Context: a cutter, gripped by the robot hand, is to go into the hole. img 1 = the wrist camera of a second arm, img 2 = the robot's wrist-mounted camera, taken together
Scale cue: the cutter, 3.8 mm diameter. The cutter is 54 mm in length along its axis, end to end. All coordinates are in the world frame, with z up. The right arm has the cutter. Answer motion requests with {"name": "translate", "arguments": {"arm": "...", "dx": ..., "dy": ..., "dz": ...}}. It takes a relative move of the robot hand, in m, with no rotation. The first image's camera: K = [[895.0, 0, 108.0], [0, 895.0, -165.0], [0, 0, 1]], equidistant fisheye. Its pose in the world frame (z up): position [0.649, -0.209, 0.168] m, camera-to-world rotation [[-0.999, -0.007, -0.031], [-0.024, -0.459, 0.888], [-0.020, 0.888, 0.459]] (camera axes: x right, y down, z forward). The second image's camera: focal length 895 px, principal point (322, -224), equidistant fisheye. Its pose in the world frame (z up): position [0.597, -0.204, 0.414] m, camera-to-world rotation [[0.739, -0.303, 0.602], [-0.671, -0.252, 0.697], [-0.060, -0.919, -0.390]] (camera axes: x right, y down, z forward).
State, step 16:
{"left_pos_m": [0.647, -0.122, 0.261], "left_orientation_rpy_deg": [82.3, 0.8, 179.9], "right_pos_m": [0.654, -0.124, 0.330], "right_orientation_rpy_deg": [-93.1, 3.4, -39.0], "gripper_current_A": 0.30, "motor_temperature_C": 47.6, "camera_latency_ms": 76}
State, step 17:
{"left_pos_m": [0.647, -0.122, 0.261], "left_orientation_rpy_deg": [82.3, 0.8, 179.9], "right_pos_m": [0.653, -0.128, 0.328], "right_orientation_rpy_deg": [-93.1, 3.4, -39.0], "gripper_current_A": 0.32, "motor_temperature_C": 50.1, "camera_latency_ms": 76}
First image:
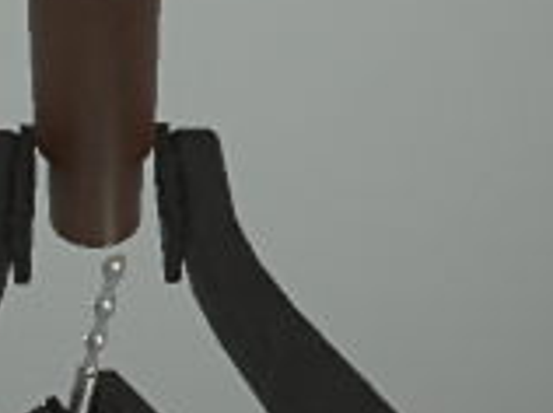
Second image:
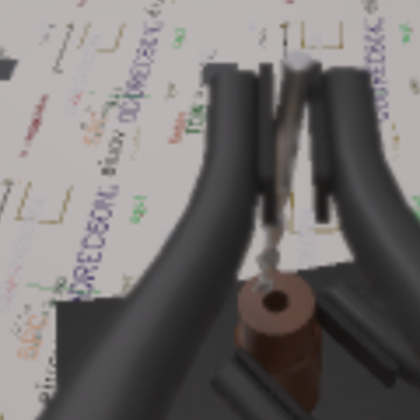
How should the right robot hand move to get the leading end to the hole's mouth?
{"name": "translate", "arguments": {"arm": "right", "dx": 0.003, "dy": 0.002, "dz": -0.009}}
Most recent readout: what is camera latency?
76 ms
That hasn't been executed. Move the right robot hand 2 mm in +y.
{"name": "translate", "arguments": {"arm": "right", "dx": 0.000, "dy": 0.002, "dz": 0.000}}
